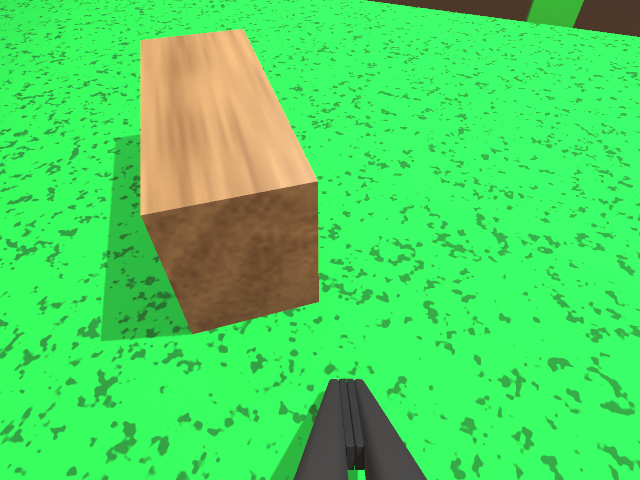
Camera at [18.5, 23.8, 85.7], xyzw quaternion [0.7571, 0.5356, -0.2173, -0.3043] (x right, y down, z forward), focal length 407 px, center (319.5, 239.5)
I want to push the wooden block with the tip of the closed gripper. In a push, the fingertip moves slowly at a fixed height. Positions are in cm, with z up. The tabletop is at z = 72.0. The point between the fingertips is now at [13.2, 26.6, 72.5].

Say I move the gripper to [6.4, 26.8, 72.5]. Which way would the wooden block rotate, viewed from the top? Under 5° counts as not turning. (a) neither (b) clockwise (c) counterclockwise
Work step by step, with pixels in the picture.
The push goes from [346, 387] to [295, 246].
In the picture, it goes mostly up.
The center of mass is at [221, 159]. Projected to the push's height, it's at [230, 202].
The push's line passes right of the center of mass.
Pushing up, right of the center of mass, turns it counterclockwise.
Answer: c

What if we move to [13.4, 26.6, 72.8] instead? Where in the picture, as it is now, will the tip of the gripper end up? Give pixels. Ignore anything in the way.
[349, 389]
